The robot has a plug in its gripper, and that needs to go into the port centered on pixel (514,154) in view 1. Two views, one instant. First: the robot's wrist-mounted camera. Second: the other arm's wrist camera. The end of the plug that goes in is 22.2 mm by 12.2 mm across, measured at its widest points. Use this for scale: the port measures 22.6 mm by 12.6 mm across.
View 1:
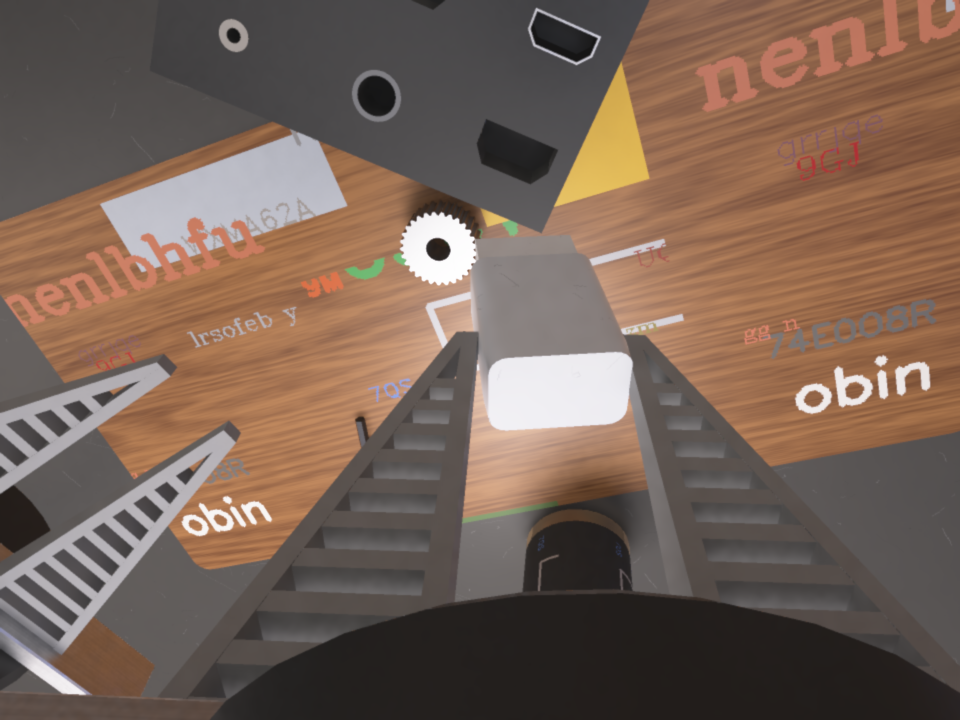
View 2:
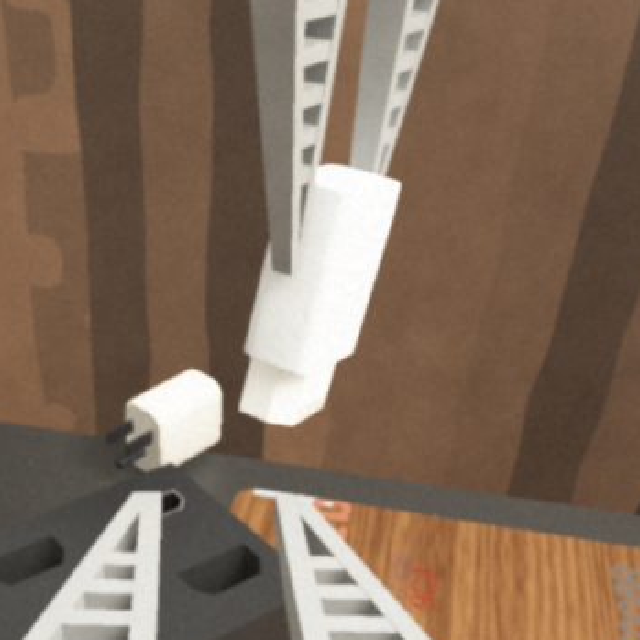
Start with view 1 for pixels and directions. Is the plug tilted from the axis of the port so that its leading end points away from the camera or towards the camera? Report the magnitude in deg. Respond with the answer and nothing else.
Towards, 2.1 degrees
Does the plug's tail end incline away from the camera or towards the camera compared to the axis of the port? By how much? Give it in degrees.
Away, 2.1 degrees
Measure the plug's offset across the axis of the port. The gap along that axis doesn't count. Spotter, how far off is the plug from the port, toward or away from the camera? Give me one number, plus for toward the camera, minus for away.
-9.3 mm
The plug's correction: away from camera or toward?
Toward the camera.
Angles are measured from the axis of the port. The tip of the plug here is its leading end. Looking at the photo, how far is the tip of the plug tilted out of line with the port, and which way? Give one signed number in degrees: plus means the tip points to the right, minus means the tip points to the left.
-12.1°
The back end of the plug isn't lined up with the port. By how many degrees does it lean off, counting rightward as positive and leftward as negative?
+12.1°
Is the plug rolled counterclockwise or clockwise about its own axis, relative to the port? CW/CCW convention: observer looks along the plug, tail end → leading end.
Counterclockwise
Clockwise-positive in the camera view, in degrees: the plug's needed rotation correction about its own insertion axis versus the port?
21.5°
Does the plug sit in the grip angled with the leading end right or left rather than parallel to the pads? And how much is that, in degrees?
Left, 7.7 degrees
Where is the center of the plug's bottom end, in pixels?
(521, 259)
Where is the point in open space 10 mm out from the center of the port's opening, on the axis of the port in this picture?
(511, 164)
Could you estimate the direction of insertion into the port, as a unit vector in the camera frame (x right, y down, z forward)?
[0.12, -0.51, 0.85]
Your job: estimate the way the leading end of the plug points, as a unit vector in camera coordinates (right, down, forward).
[-0.08, -0.57, 0.81]
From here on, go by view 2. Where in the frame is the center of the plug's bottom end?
(284, 407)
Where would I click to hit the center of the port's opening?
(224, 571)
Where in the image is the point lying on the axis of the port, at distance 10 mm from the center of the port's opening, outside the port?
(225, 542)
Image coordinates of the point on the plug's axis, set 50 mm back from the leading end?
(342, 186)
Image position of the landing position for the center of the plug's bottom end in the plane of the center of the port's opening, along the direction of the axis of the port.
(270, 573)
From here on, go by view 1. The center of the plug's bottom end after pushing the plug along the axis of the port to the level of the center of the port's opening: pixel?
(533, 190)
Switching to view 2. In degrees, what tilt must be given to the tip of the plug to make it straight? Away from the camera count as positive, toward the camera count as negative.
+8.2°
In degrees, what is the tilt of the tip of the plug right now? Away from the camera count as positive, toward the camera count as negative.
-8.2°
